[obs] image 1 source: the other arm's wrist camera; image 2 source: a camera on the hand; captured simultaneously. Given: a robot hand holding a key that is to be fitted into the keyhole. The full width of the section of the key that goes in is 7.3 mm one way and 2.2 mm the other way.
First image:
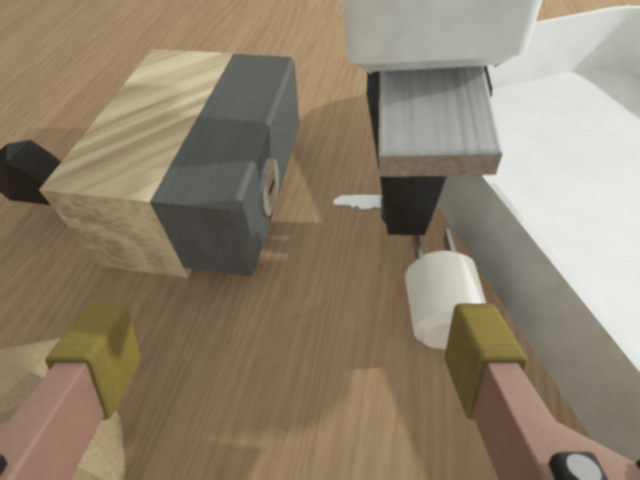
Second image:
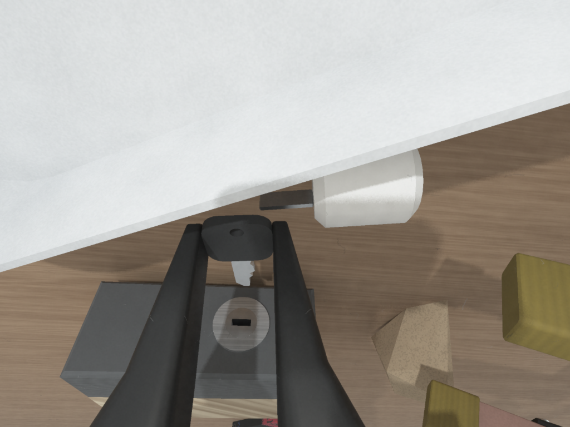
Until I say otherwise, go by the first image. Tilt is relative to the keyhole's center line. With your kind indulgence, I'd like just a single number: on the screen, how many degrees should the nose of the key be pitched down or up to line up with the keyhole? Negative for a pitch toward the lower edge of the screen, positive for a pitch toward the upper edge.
+5.7°
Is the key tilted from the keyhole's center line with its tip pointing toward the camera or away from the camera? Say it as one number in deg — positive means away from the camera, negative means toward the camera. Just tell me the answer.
0.9
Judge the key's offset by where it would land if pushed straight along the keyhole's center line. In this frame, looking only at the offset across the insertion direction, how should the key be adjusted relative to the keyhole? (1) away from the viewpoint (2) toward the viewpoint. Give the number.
2
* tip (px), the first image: (333, 203)
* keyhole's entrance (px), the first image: (271, 187)
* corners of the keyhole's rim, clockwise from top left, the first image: (273, 178), (274, 183), (269, 196), (268, 191)
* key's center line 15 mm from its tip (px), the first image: (370, 203)
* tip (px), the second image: (247, 283)
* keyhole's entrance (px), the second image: (241, 322)
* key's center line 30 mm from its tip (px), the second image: (238, 238)
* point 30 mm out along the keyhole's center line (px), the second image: (239, 286)
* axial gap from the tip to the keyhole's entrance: 0.0264 m
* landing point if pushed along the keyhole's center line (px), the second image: (247, 314)
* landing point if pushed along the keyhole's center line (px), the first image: (271, 197)
